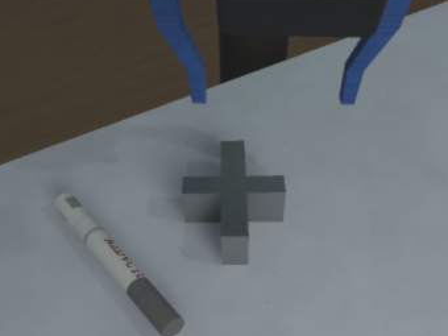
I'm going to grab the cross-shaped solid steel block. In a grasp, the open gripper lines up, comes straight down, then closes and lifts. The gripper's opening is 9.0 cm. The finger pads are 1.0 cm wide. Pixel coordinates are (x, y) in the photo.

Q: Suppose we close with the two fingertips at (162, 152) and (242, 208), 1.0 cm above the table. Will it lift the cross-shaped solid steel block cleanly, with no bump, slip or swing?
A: No.
